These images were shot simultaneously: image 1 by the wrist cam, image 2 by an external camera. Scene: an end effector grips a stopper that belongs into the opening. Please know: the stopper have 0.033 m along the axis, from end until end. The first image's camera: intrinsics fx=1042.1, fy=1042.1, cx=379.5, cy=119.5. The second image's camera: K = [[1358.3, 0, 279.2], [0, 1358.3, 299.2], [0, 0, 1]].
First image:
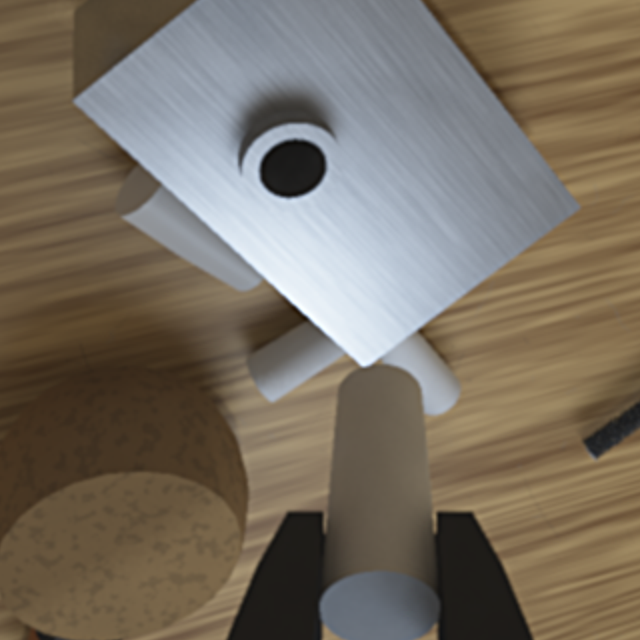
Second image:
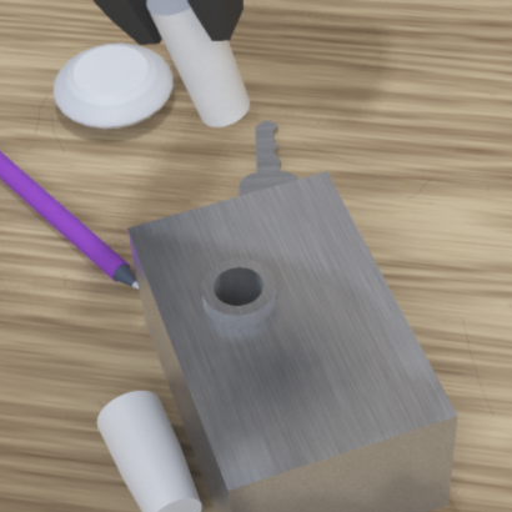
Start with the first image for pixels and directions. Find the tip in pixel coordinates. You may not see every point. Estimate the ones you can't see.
(380, 395)
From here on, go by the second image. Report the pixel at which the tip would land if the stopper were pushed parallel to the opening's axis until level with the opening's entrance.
(242, 286)
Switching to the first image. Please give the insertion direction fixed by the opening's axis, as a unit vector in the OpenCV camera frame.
[-0.24, -0.46, 0.85]
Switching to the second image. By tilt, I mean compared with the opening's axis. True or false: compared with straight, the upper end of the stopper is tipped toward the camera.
False
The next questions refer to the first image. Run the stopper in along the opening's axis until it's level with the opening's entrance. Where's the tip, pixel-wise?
(298, 166)
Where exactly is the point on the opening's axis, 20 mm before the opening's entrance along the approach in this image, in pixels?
(312, 225)
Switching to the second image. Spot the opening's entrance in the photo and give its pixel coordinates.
(238, 286)
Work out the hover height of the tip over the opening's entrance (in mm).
64.6 mm
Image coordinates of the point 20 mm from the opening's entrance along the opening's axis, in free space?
(233, 237)
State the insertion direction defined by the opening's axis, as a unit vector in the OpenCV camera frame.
[0.04, 0.63, 0.77]
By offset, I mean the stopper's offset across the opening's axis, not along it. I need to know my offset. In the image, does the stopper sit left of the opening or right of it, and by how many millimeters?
Right of it, 1.2 mm
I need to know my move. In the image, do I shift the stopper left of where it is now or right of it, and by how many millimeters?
Left of it, 1.2 mm
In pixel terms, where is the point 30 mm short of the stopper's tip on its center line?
(182, 7)
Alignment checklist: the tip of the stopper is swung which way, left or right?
right
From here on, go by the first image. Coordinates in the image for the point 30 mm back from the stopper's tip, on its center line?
(380, 583)
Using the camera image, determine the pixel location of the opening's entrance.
(293, 168)
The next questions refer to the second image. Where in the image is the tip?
(225, 109)
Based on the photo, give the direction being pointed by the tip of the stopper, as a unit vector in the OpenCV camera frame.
[0.28, 0.64, 0.72]
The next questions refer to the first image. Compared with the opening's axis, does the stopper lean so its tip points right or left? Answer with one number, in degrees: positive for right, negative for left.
14
